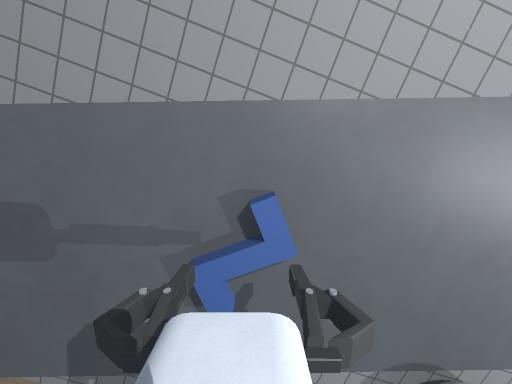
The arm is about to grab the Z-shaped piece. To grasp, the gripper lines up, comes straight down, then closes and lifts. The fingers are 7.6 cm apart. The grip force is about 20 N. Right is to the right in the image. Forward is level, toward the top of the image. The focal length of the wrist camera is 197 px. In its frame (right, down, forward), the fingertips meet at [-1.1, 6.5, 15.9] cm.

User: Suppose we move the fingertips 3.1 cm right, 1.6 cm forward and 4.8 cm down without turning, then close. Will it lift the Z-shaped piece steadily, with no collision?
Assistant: Yes.
